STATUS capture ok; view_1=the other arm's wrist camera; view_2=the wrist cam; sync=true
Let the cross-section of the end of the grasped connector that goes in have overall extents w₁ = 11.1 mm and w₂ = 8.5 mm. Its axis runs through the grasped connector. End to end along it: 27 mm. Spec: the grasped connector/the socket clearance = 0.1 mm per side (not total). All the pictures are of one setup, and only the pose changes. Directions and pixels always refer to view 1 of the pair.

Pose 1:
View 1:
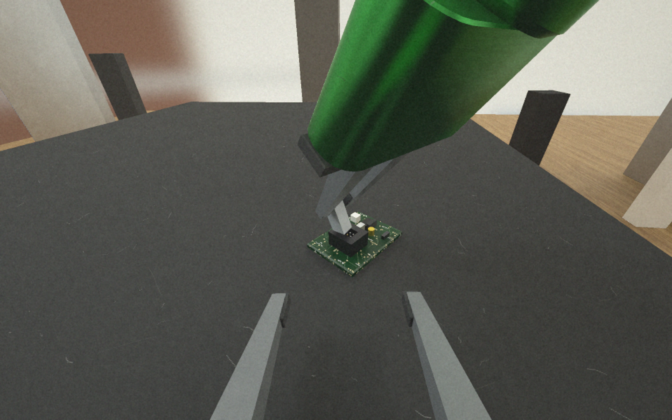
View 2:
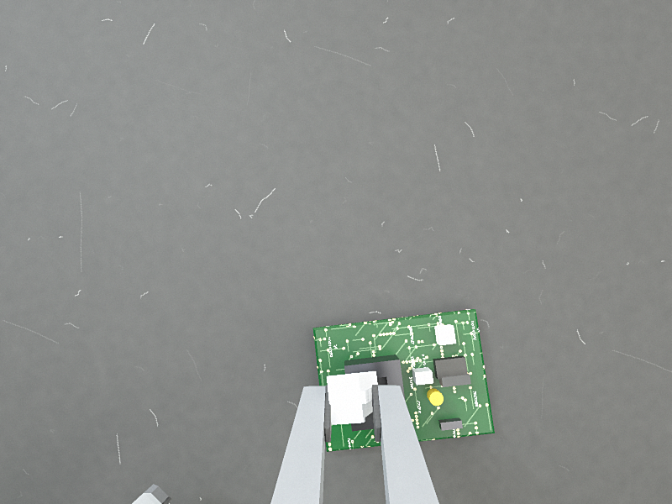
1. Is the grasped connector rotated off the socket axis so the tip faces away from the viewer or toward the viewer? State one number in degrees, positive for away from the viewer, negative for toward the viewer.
4.4
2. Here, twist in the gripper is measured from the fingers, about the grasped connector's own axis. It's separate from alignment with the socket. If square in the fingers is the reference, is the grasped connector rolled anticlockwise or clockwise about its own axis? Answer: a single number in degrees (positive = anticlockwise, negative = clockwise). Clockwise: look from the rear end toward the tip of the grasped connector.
5.5
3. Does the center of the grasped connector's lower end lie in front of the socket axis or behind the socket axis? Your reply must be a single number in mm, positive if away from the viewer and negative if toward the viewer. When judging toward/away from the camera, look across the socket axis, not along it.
-0.5
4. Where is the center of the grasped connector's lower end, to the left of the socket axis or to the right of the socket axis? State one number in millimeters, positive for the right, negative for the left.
-4.3
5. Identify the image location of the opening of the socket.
[348, 231]
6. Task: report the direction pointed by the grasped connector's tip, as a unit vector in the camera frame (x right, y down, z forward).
[0.29, 0.78, 0.56]

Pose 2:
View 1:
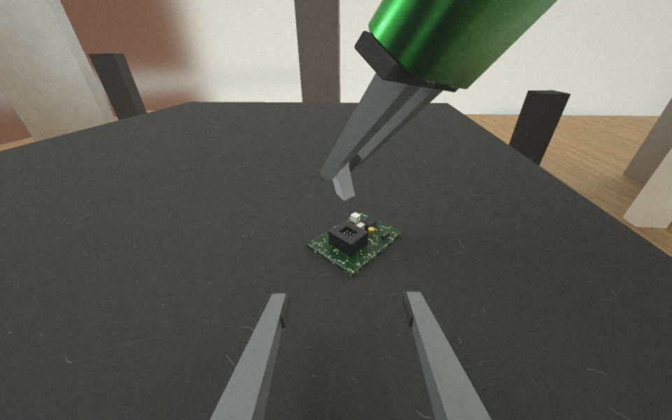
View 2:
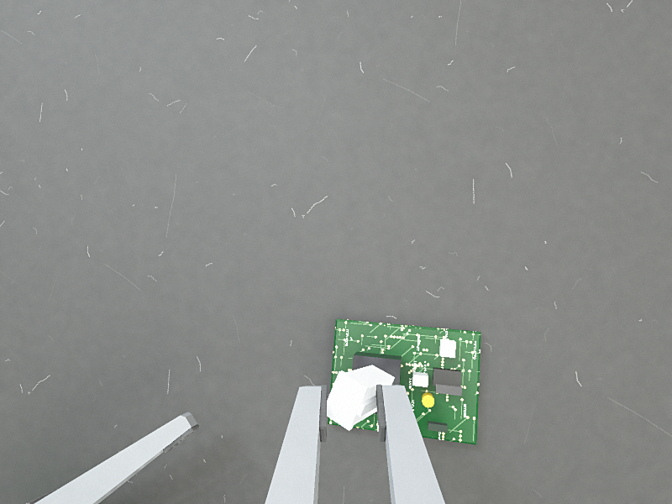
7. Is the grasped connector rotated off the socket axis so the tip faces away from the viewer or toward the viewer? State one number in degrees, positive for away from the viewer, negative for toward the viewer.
11.0
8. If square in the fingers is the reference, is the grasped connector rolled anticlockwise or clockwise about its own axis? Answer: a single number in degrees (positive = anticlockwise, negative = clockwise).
-25.9
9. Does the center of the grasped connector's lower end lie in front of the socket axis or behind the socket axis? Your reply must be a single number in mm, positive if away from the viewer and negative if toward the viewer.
5.5
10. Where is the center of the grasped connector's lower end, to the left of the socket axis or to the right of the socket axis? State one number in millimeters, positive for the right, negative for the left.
-2.3
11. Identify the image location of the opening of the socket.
[348, 231]
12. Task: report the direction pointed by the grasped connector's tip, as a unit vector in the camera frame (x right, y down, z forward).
[0.21, 0.72, 0.66]

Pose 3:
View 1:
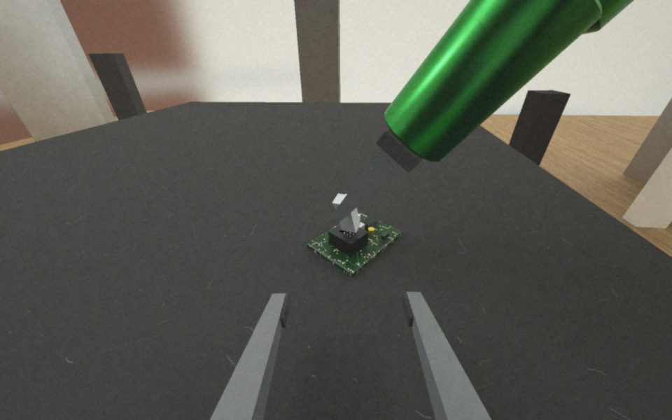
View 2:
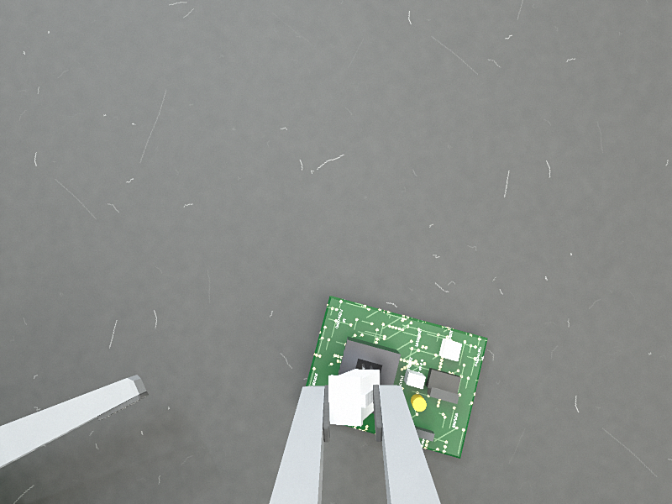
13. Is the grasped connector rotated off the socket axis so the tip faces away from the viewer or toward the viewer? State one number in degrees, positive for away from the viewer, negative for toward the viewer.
12.6
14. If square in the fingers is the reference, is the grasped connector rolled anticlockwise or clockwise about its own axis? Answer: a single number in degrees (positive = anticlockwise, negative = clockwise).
-0.7
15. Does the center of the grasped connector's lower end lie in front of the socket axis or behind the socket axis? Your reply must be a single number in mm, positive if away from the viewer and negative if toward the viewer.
-0.6
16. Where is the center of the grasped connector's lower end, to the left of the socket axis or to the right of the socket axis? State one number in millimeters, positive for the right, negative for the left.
1.9
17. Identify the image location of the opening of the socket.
[348, 231]
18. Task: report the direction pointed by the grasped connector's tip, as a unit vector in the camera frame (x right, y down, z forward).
[0.21, 0.70, 0.68]

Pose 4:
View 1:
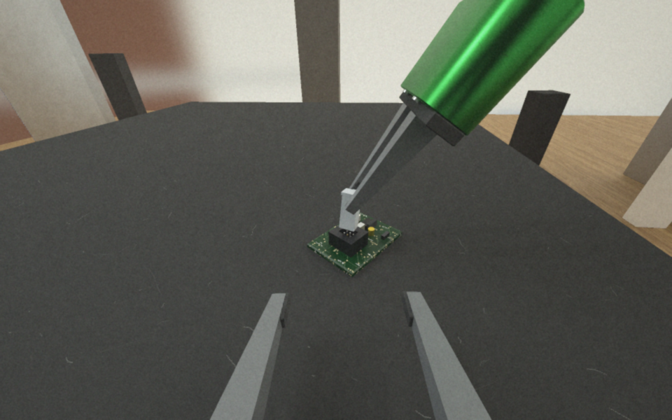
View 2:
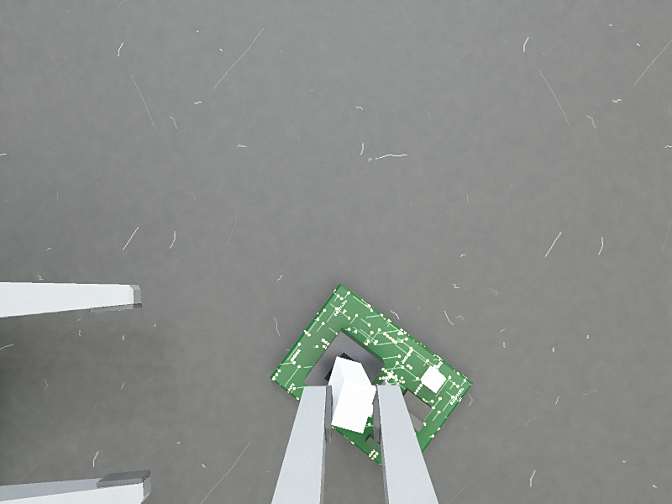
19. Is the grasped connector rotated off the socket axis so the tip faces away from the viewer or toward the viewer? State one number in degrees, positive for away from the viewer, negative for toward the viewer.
-7.4
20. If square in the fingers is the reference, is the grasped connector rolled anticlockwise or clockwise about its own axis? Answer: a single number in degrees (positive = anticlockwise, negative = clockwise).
-18.5
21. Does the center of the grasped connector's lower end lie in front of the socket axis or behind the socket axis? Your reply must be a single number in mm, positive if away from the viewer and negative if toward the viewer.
0.1
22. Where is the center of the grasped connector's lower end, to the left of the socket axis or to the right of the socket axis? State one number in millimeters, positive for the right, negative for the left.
0.0
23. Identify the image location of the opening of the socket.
[348, 231]
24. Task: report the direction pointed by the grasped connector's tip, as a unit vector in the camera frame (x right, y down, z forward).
[-0.08, 0.90, 0.42]

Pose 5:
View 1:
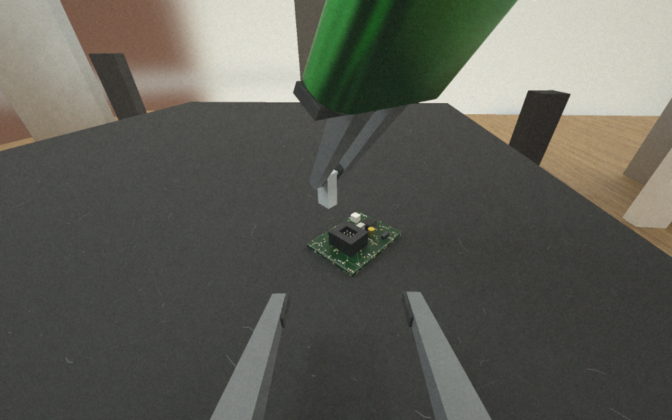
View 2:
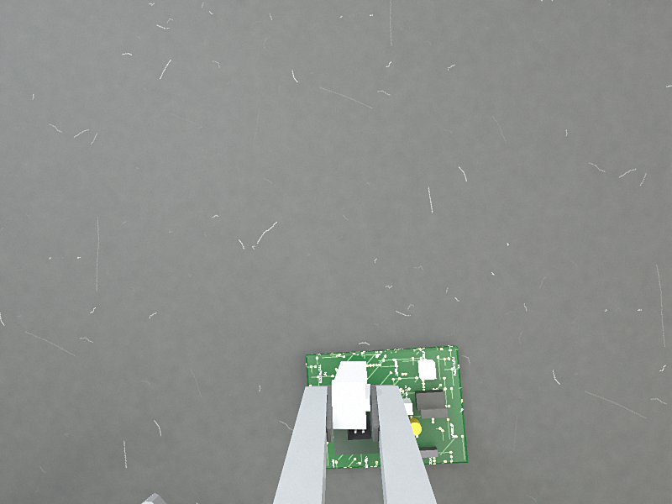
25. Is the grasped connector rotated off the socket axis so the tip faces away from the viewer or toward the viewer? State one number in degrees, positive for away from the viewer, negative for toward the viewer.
3.5
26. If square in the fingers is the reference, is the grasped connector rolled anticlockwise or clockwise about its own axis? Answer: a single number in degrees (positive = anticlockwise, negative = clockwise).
0.3
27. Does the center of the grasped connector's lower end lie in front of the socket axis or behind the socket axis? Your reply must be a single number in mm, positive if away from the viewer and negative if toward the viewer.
13.9
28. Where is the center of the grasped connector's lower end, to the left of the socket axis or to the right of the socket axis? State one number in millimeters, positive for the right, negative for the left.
-14.8
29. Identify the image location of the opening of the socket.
[348, 231]
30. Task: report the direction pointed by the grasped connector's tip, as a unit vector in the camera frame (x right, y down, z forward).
[0.02, 0.81, 0.58]

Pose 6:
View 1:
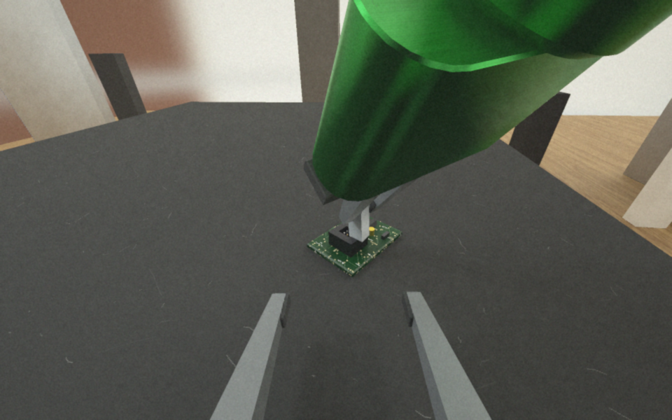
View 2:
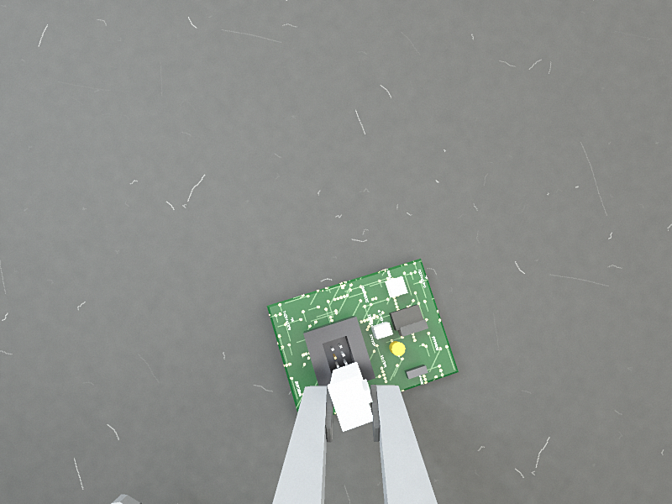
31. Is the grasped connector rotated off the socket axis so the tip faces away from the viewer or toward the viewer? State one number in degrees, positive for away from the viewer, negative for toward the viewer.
4.4
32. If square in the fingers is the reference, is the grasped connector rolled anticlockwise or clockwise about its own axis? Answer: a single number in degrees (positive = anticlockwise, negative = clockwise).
18.5
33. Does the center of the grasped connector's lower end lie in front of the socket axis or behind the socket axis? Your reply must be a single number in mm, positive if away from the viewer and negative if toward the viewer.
-5.0
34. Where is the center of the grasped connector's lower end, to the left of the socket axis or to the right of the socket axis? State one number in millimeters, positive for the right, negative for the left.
7.8
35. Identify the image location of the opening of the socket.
[348, 231]
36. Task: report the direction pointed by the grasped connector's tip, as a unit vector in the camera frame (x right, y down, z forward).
[0.09, 0.81, 0.59]
